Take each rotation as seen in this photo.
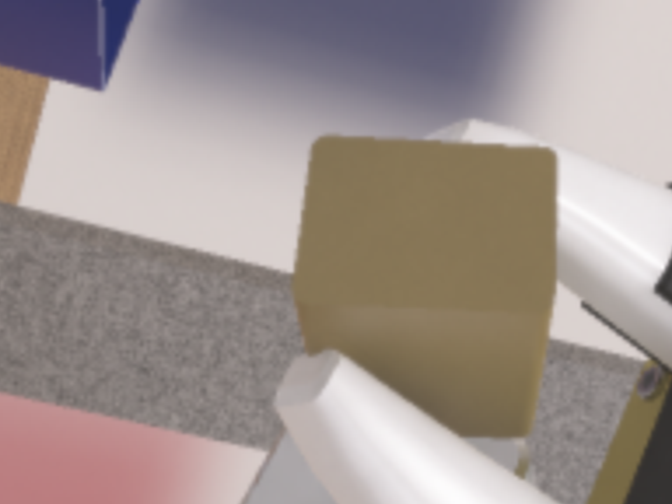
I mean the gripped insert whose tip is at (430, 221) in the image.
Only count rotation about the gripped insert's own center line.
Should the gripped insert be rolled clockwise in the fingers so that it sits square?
Yes

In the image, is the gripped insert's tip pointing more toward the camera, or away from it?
Toward
